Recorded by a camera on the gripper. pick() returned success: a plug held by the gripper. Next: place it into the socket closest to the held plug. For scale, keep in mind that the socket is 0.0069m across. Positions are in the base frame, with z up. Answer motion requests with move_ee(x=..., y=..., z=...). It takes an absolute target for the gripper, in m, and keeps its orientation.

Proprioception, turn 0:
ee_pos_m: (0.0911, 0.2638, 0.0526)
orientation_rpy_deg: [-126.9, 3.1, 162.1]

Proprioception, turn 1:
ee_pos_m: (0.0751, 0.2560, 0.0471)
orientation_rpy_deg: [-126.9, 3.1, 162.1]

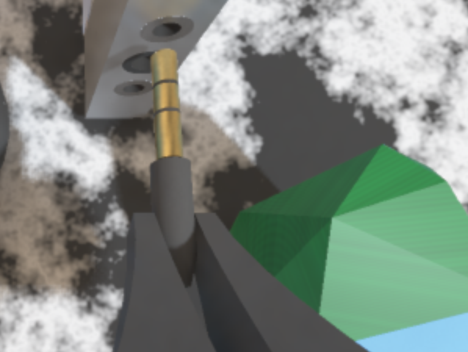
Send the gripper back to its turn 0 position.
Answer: move_ee(x=0.0911, y=0.2638, z=0.0526)
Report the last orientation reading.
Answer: [-126.9, 3.1, 162.1]
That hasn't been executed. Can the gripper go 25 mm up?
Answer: move_ee(x=0.0751, y=0.2560, z=0.0721)
